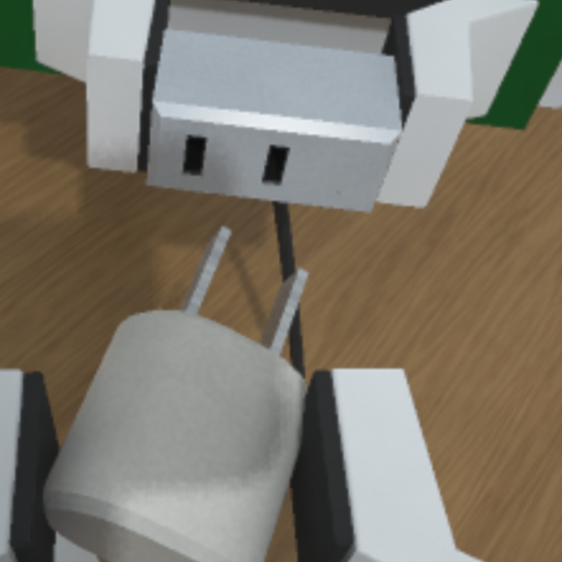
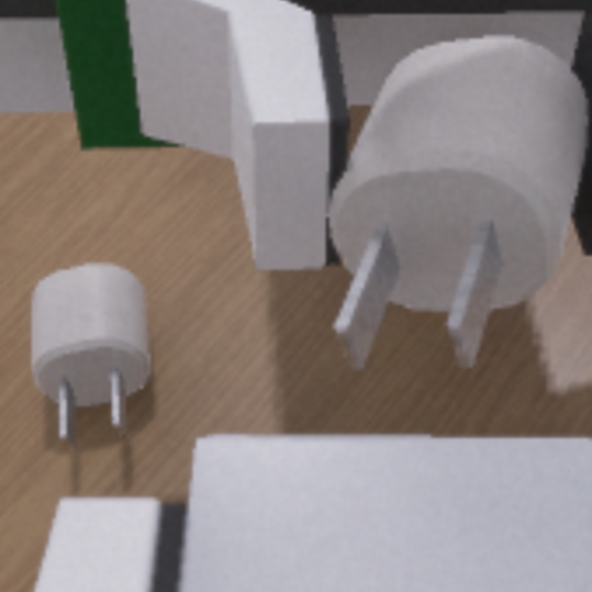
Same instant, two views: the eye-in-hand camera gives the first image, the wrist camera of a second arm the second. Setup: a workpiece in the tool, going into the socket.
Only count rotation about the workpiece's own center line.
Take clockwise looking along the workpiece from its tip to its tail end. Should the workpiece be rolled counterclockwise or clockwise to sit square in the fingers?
clockwise
